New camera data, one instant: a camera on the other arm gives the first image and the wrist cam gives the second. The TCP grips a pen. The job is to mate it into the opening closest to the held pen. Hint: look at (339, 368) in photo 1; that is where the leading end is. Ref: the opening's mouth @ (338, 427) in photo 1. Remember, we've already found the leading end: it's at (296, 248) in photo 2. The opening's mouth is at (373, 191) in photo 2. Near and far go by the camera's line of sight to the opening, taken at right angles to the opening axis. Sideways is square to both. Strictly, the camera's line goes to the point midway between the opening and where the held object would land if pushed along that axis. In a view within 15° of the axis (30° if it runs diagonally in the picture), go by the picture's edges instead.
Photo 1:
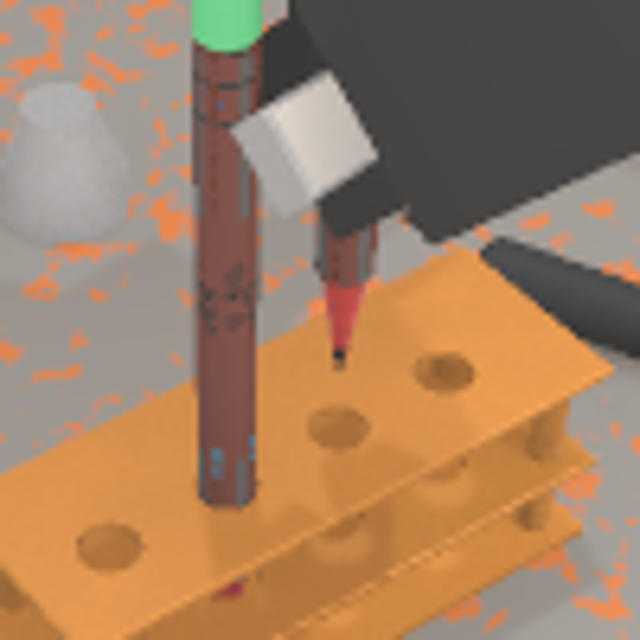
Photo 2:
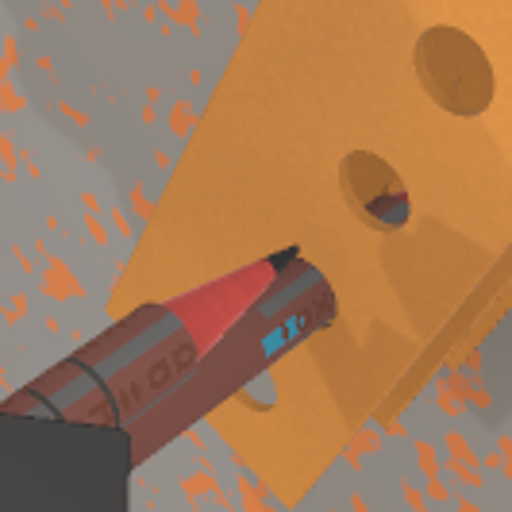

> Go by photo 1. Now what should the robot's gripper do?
It's lined up and straight, so slide it straight in.
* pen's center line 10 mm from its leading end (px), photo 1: (342, 309)
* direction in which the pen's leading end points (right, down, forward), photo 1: [-0.01, 0.62, 0.78]
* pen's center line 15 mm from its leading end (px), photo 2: (182, 329)
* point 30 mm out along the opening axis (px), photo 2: (150, 351)
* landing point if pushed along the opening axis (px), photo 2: (372, 194)
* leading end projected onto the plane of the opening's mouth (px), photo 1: (335, 428)
